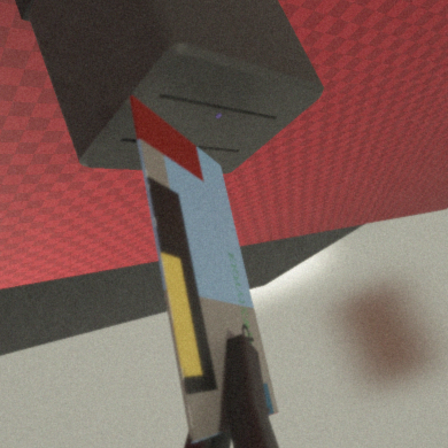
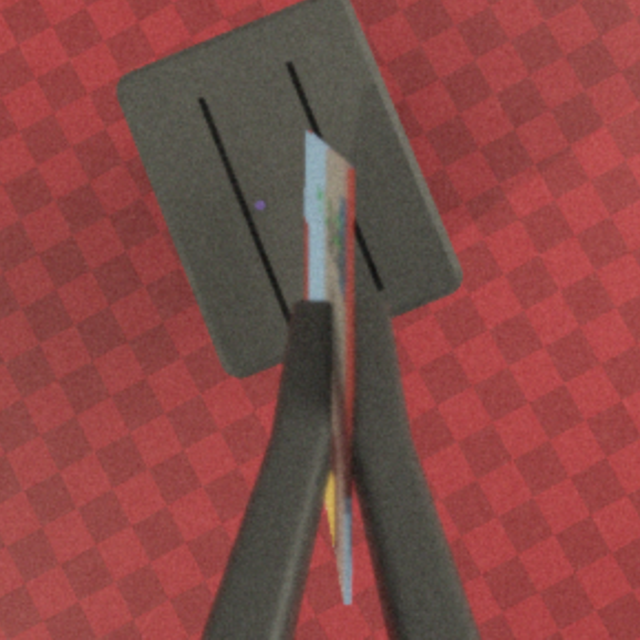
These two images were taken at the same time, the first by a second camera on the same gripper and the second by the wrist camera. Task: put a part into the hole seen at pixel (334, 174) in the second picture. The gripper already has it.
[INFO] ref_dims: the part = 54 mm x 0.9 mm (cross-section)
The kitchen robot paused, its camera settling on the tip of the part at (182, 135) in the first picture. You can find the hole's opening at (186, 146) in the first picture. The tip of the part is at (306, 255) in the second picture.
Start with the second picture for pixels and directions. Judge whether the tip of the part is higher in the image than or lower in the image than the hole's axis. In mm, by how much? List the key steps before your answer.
Tip at (306, 255), hole at (334, 174)
Gap along the axis ≈ 5.5 mm
Pushed straight in, it lands at (308, 253)
Its miss has a component of 78.3 px down in the image
Scale that way ≈ 4.55 px/mm
Offset = 78.3 / 4.55 = 17.2 mm
Answer: Lower, 17.2 mm
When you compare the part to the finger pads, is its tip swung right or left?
Left
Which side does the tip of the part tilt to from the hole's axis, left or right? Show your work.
Tip at (306, 255)
50 mm back along its center line: (325, 314)
If it were straight, that would be at (281, 281)
The difference has a component of 43.5 px right
At about 6.21 px/mm, that's 43.5 / 6.21 = 7.0 mm
Its tail end leans asin(7.0 / 50) = 8° that way, so its tip points left
Answer: Left
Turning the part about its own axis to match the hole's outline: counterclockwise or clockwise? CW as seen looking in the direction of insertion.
Counterclockwise
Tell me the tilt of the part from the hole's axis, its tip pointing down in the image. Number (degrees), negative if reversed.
-6
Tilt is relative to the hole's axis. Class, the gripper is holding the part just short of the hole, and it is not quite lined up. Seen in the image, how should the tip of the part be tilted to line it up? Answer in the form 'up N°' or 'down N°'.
down 6°
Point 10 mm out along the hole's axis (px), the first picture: (197, 170)
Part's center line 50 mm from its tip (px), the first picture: (214, 290)
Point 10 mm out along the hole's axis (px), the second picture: (331, 174)
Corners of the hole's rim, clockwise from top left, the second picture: (286, 66), (292, 63), (383, 285), (376, 288)
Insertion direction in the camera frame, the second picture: [0.04, 0.07, 1.00]
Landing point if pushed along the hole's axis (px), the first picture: (176, 121)
